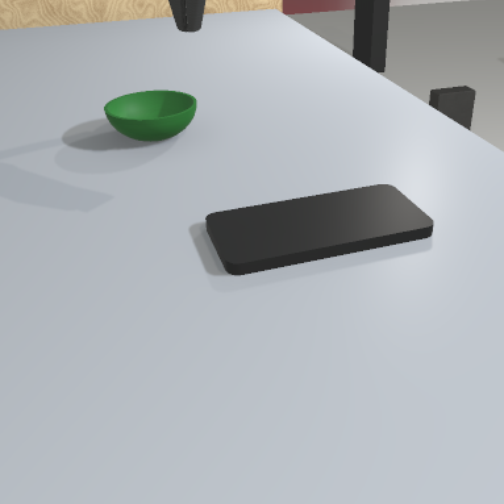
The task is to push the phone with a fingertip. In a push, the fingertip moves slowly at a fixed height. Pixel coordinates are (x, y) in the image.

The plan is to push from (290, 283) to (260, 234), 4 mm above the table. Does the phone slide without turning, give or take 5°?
No.
